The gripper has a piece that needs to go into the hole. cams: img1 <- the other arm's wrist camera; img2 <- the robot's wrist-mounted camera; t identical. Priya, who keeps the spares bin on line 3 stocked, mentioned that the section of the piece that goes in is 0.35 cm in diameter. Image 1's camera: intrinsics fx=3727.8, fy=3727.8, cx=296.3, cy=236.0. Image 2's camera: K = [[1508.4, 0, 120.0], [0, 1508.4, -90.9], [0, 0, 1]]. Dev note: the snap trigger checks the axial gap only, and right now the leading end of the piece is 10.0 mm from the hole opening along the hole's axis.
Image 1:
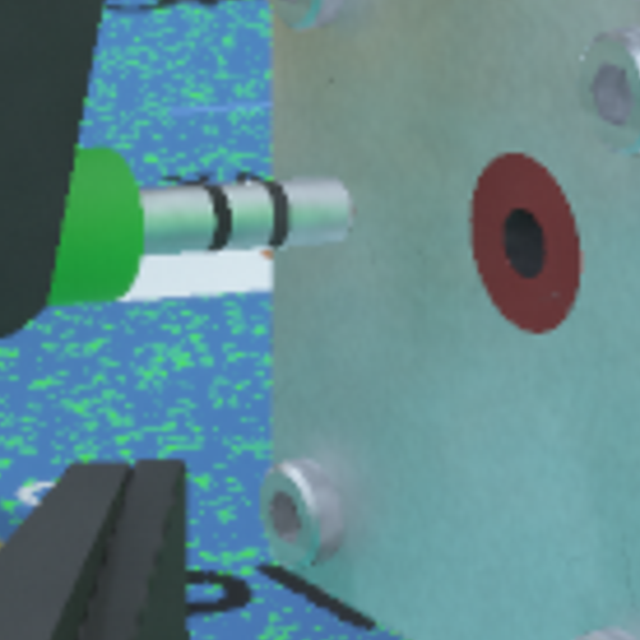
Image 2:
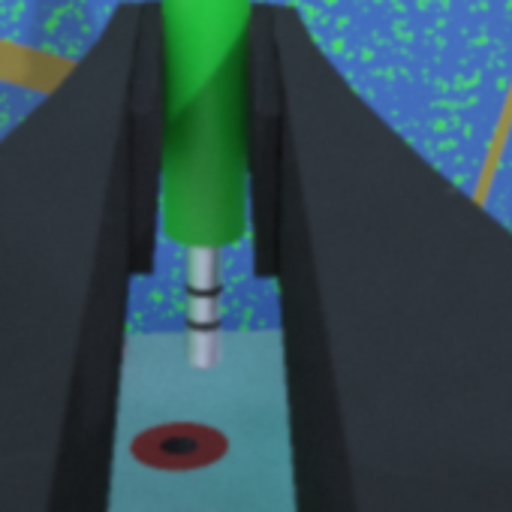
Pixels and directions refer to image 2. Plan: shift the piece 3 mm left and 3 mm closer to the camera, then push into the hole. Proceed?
No. That move goes the wrong way. Tilt the piece's tail end 3 degrees left and 6 degrees farther from the camera, pivoting on its tip. Move the piece 3 mm left and 3 mm farther from the camera. Then slide it straight in.
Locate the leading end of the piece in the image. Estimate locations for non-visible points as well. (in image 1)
[341, 210]
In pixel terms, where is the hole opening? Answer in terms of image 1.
[524, 243]
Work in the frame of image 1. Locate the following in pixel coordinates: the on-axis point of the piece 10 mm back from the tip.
[176, 220]
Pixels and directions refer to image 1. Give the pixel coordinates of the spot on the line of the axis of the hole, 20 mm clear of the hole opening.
[211, 309]
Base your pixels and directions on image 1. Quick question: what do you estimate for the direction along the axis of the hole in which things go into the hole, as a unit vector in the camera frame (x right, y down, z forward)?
[0.83, -0.17, 0.53]
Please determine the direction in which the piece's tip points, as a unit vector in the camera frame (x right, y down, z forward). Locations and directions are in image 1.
[0.86, -0.06, 0.51]
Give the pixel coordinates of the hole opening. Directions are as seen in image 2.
[179, 445]
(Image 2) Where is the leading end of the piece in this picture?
[203, 362]
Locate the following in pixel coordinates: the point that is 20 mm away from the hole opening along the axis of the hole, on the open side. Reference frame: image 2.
[169, 253]
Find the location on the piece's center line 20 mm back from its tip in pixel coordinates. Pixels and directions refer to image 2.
[204, 169]
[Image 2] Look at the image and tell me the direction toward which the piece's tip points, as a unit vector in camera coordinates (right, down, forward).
[0.01, 0.97, 0.24]
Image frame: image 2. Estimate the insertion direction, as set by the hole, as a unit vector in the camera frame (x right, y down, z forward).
[0.06, 0.99, 0.14]
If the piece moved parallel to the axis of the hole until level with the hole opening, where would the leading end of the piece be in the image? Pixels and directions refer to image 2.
[208, 459]
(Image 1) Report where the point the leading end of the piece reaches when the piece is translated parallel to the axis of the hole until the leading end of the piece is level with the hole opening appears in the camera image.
[494, 179]
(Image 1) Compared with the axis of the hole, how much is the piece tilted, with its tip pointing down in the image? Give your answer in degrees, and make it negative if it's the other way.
7
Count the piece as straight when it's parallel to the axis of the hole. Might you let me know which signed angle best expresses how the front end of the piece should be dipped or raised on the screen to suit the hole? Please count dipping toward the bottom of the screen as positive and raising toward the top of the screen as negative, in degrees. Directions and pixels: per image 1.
-7°
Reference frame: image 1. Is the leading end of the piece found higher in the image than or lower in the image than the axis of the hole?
Higher
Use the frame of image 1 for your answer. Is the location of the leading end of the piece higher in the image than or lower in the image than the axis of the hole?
Higher
